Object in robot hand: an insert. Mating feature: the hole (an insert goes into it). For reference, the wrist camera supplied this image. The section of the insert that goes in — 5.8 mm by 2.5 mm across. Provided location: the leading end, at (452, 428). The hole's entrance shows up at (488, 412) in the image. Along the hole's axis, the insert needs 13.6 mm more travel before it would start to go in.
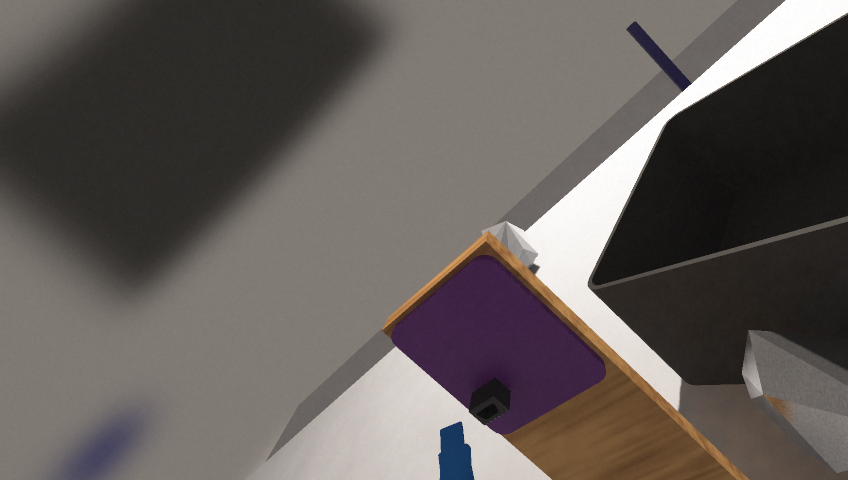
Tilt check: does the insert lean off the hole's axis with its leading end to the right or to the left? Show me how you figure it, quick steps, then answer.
Leading end at (452, 428)
10 mm back along its center line: (455, 465)
If it were straight, that would be at (445, 463)
The difference has a component of 10.1 px to the right
At about 4.63 px/mm, that's 10.1 / 4.63 = 2.2 mm
Its back end leans asin(2.2 / 10) = 13° that way, so its leading end points to the left
Final answer: Left
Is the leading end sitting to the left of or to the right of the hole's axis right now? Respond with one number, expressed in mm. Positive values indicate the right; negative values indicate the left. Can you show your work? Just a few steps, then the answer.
Leading end at (452, 428), hole at (488, 412)
Gap along the axis ≈ 13.6 mm
Pushed straight in, it lands at (461, 388)
Its miss has a component of 31.0 px to the left
Scale that way ≈ 3.82 px/mm
Offset = 31.0 / 3.82 = 8.1 mm
Final answer: -8.1
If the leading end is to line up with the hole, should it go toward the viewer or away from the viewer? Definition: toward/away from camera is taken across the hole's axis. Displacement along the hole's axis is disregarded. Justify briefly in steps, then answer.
Leading end at (452, 428), hole at (488, 412)
Gap along the axis ≈ 13.6 mm
Pushed straight in, it lands at (461, 388)
Its miss has a component of 17.6 px toward the viewer
Scale that way ≈ 2.83 px/mm
Offset = 17.6 / 2.83 = 6.2 mm
Final answer: Away
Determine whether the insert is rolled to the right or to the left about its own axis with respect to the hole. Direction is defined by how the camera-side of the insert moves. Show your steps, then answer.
Across its leading end, its midline runs from (442, 432) to (463, 424)
Matched to the hole, that would run from (444, 434) to (461, 421)
So it's rolled about 19° to the right
Final answer: Right
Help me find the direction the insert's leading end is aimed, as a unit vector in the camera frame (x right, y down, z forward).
[0.00, -0.43, 0.90]
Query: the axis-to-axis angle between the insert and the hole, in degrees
13
